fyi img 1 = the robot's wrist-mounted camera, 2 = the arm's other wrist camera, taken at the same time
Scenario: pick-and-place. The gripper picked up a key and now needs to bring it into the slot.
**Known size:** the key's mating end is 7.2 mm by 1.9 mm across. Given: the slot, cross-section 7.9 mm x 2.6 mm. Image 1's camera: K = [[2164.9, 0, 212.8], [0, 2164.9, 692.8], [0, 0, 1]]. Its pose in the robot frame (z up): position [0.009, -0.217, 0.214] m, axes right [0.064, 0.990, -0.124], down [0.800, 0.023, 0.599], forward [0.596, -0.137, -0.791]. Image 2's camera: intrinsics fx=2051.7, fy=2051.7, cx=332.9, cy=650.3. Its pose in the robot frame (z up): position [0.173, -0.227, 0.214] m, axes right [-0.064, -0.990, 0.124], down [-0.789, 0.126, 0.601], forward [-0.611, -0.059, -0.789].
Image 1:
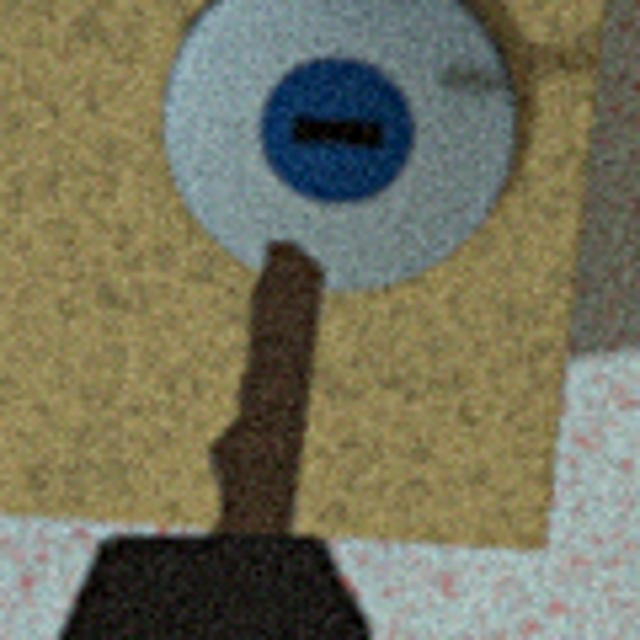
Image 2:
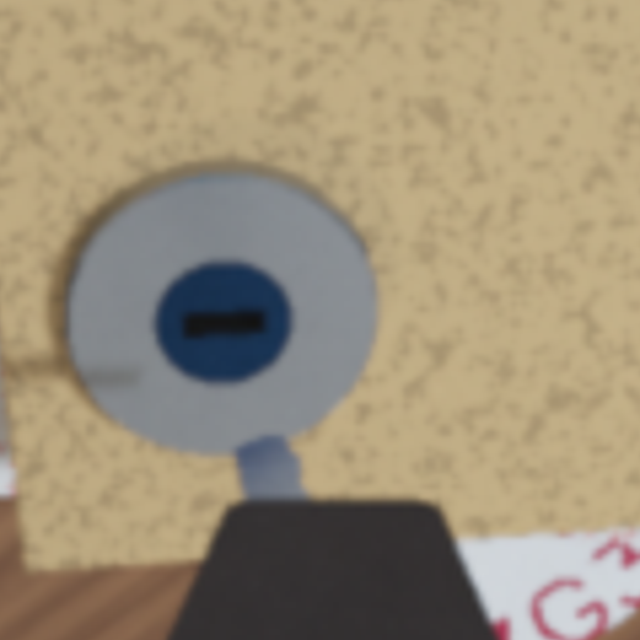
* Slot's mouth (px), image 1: [336, 132]
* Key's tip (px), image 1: [281, 250]
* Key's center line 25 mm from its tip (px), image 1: [246, 487]
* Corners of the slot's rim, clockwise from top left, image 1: [290, 114], [384, 119], [383, 149], [289, 144]
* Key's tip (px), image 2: [273, 446]
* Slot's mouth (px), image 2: [223, 323]
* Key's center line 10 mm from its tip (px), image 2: [284, 483]
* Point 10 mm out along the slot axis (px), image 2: [232, 376]
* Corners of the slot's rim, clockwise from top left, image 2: [181, 313], [265, 308], [265, 333], [182, 338]
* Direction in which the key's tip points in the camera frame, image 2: [-0.11, -0.39, 0.91]
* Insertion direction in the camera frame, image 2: [-0.12, -0.60, 0.79]
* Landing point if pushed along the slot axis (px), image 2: [249, 321]
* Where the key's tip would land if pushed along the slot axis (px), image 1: [307, 131]
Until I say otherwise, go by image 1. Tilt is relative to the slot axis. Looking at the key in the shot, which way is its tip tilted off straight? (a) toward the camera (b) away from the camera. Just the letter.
a
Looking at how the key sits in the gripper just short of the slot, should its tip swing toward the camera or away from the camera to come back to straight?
Its tip should swing 13.7° away from the camera.
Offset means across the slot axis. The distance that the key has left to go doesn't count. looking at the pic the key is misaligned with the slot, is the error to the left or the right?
to the left
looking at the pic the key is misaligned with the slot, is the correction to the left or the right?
to the right
